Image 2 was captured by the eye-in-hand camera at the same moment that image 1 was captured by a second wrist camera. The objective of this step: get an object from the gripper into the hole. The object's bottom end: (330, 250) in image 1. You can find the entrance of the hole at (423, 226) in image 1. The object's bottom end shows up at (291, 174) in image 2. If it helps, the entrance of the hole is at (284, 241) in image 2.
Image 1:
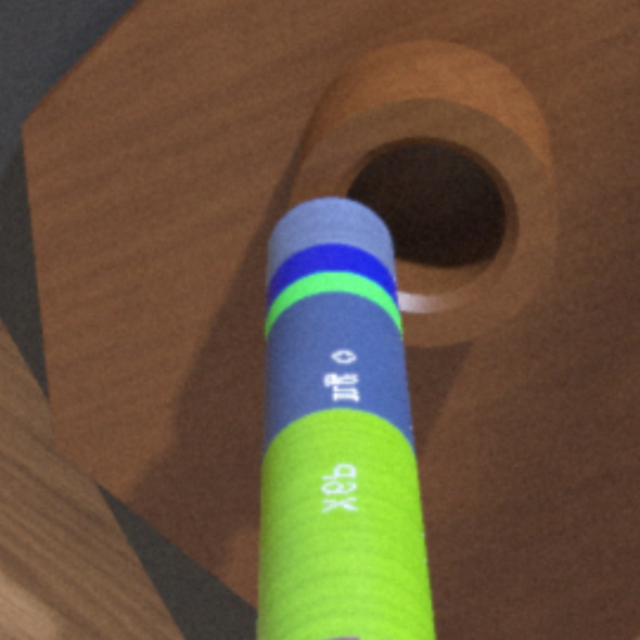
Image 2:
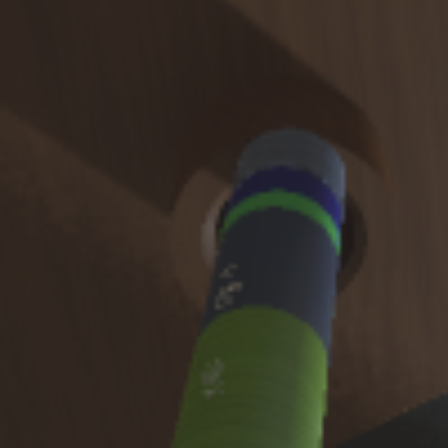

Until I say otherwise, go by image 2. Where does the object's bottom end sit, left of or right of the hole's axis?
right
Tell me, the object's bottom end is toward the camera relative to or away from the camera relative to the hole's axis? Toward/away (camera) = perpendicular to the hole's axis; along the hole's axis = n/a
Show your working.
Image 2: leading end at (291, 174), hole at (284, 241)
Image 1: leading end at (330, 250), hole at (423, 226)
Let g be the gap along the axis, d the offset away from image 2's camera, and s the offset to the right in image 2
s ≈ 1.6 mm
In image 2 it looks -10.2 mm out along the axis: 0.44 g + 0.9 d - 0.01 s = -10.2
In image 1 it looks 4.0 mm out along the axis: 0.39 g - 0.33 d - 0.86 s = 4.0
Solving: g = 3.0 mm, d = -12.8 mm
Answer: toward
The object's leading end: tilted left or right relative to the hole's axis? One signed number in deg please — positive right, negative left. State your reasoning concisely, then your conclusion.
Leading end at (291, 174)
50 mm back along its center line: (261, 356)
If it were straight, that would be at (301, 333)
The difference has a component of 40.8 px left
At about 7.96 px/mm, that's 40.8 / 7.96 = 5.1 mm
Its tail end leans asin(5.1 / 50) = 6° that way, so its leading end points right
Answer: 6
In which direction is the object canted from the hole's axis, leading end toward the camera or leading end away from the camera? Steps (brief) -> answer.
If it were straight, the object would be seen about 24° from end-on
It's seen about 28° from end-on
Its tail end leans 28 - 24 = 4° away from the camera, so its leading end points toward the camera
Answer: toward
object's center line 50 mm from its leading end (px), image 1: (339, 464)
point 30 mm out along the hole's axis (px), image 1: (417, 323)
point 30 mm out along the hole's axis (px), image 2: (289, 333)
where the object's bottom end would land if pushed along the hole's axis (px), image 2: (290, 167)
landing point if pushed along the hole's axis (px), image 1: (331, 241)
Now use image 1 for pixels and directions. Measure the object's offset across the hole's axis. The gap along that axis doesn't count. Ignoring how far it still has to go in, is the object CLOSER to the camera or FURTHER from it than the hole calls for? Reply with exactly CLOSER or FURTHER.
FURTHER
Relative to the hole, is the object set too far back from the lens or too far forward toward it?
Too far back from the lens, 4.0 mm.
